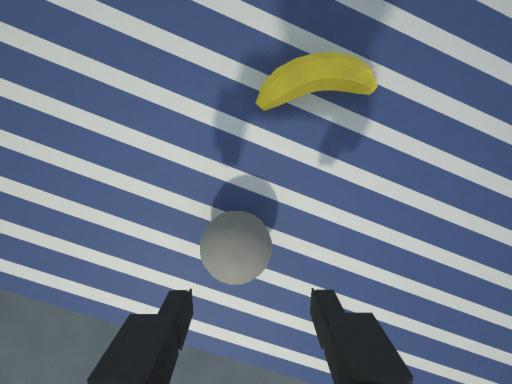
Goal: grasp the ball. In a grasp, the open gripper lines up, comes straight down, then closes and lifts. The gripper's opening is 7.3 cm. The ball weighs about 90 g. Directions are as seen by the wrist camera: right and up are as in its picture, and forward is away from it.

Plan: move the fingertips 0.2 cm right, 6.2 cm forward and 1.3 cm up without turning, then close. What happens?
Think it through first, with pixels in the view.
Open fingertips: [212, 255] and [297, 255]
Their height above the table: 5.0 cm
Way in: a finger hits the ball at [210, 264].
Answer: A finger hits the ball on the way in.
